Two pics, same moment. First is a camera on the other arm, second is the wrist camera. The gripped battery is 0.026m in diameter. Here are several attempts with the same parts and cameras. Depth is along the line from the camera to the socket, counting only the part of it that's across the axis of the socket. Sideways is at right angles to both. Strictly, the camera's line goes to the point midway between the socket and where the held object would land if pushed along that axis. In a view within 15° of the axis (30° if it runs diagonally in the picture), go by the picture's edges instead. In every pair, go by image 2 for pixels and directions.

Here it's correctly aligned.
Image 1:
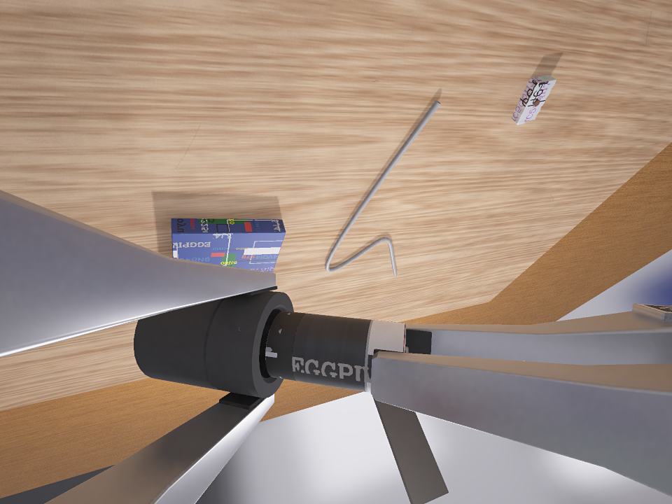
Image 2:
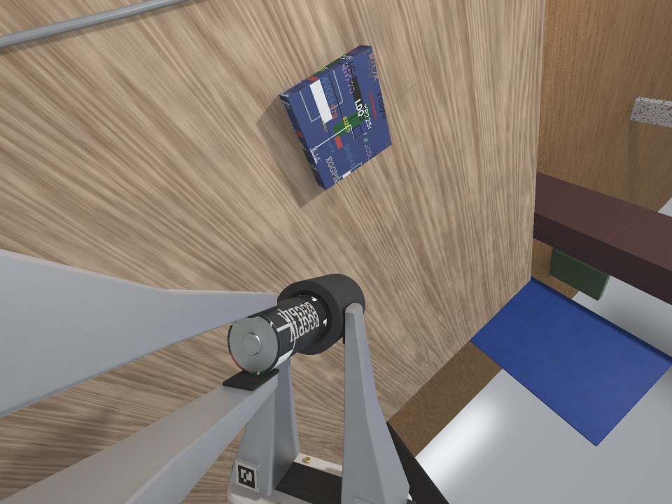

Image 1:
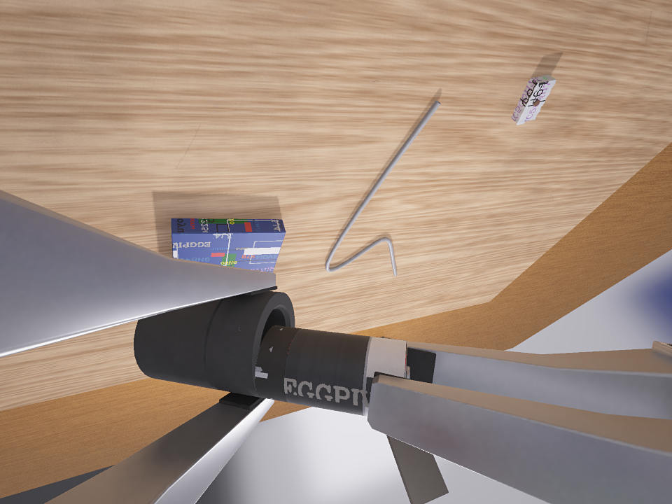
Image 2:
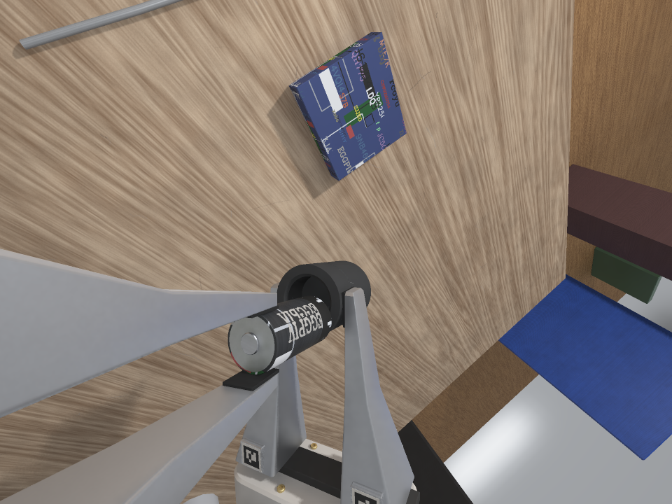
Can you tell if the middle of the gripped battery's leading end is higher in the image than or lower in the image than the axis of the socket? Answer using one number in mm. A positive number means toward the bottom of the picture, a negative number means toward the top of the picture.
10.1
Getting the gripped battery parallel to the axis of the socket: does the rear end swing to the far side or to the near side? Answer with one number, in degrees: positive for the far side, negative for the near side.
0
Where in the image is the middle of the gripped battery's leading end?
(310, 319)
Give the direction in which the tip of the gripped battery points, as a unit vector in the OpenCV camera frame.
[0.44, 0.01, 0.90]
